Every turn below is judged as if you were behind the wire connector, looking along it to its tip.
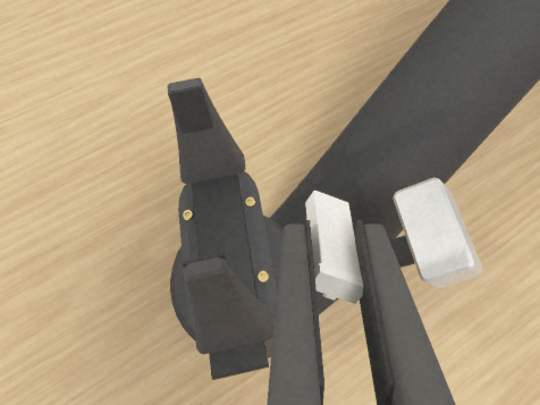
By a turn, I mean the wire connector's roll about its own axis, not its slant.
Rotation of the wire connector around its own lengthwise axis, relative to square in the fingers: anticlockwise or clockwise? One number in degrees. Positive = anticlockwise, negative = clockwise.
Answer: -26
